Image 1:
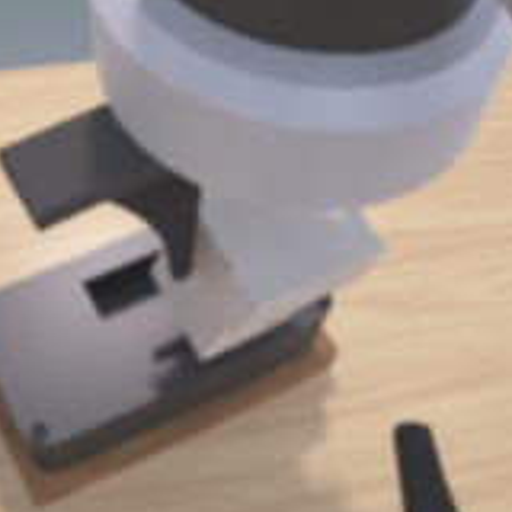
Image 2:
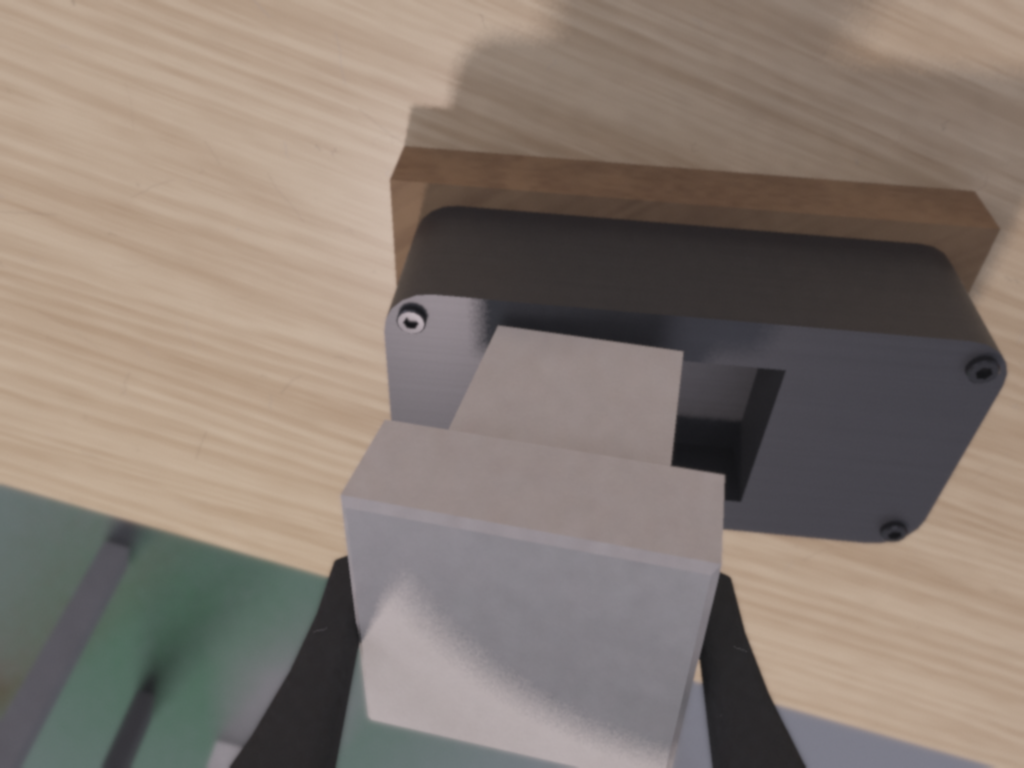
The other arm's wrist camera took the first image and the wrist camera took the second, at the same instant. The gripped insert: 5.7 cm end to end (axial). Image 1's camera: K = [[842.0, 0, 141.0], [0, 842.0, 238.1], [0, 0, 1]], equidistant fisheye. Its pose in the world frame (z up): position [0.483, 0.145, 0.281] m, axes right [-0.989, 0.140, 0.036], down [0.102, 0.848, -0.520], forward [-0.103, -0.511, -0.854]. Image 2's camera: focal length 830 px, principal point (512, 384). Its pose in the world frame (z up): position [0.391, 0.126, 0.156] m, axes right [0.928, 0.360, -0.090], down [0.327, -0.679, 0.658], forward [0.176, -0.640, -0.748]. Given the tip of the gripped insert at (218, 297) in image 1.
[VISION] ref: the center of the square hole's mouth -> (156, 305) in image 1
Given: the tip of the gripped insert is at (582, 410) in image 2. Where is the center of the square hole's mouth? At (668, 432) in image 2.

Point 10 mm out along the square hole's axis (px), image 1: (158, 290)
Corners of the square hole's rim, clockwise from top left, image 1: (80, 281), (179, 240), (233, 328), (131, 375)
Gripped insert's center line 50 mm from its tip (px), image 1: (271, 220)
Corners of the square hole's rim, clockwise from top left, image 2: (584, 352), (786, 370), (741, 502), (567, 485)
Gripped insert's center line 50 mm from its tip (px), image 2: (526, 618)
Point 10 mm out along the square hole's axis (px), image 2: (670, 469)
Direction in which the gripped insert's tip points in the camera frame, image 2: [0.22, -0.55, 0.80]
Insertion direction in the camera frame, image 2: [0.09, -0.66, 0.75]
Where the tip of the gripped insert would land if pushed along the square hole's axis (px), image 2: (583, 392)
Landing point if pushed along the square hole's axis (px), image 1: (216, 305)
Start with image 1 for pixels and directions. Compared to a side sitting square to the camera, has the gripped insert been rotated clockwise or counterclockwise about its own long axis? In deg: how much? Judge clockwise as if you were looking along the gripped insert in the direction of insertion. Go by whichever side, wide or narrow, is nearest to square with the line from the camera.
Clockwise, 28 deg
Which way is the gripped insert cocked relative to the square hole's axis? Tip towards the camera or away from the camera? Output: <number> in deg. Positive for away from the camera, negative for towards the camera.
0
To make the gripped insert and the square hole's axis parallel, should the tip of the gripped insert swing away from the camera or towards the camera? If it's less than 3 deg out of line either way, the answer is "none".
none
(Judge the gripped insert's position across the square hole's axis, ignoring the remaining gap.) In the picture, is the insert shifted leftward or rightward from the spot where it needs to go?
It's shifted rightward.
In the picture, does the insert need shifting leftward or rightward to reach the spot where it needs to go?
It needs shifting leftward.
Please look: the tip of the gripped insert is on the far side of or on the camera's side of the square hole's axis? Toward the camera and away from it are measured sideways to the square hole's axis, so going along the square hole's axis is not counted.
Far side
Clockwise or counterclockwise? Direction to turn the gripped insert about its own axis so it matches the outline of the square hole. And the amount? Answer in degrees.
Clockwise, 2 deg
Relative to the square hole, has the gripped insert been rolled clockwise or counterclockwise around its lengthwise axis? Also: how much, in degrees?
Counterclockwise, 2 deg
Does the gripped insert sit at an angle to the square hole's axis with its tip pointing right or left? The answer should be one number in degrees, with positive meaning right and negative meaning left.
-10
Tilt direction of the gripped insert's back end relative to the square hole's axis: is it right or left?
Right
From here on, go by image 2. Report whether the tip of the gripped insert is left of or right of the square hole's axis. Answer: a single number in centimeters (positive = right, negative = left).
-1.63
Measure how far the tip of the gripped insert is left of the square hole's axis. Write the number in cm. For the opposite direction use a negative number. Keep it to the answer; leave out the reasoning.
1.63
